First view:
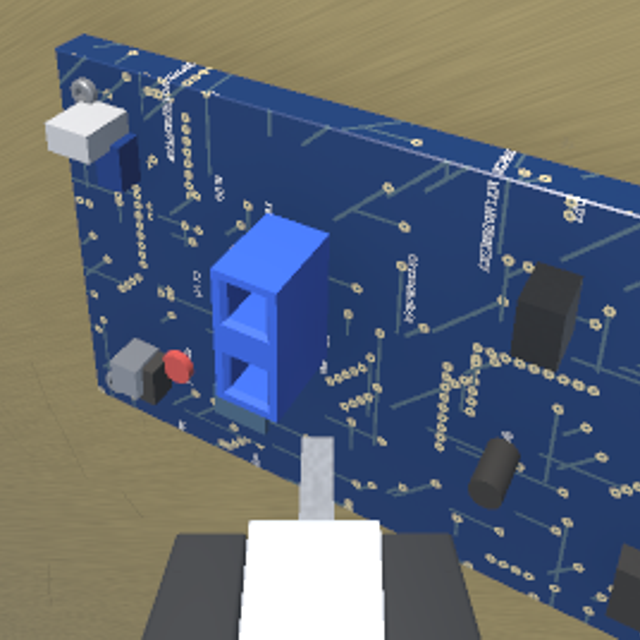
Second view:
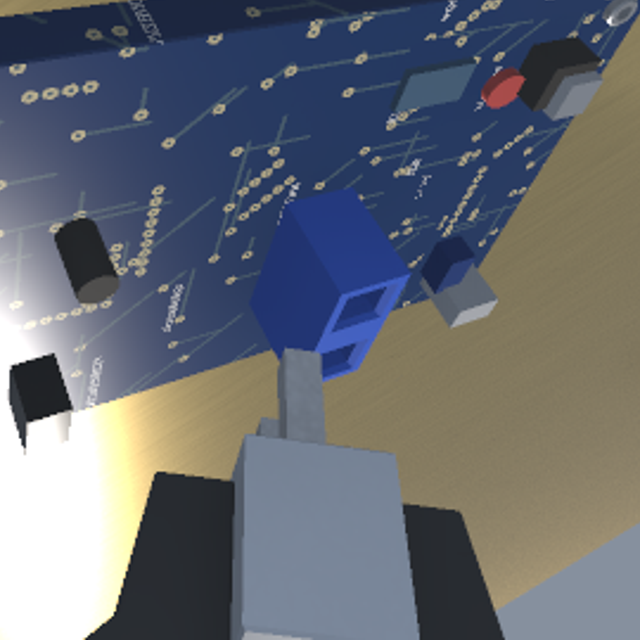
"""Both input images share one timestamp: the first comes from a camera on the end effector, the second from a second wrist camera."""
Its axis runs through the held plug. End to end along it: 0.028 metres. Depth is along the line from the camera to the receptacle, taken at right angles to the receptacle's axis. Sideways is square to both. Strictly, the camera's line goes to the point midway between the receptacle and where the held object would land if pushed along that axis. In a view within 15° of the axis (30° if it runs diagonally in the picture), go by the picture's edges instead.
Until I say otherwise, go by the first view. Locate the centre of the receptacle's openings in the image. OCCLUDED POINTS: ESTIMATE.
(244, 347)
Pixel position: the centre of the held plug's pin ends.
(318, 479)
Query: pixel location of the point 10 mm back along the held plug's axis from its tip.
(316, 563)
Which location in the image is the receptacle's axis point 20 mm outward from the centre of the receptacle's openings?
(145, 461)
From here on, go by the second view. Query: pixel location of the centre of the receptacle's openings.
(350, 335)
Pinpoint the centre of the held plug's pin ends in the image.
(286, 396)
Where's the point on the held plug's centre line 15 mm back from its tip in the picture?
(289, 541)
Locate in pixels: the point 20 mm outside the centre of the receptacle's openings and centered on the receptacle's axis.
(443, 492)
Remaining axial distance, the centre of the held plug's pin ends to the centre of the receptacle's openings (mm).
7.4 mm
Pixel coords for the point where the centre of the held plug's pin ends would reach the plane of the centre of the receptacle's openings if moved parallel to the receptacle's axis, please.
(255, 336)
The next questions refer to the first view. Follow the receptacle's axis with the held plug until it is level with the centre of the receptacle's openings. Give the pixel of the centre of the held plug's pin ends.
(347, 435)
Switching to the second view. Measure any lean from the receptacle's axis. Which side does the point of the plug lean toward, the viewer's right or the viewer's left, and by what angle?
The viewer's right, 21.3°
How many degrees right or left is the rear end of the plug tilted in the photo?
21.3° left.
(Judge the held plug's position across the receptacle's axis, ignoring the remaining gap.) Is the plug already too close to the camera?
Yes
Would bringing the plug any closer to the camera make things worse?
Yes
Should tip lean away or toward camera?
toward
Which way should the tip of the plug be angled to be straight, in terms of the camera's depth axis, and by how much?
Toward the camera, 19.1°
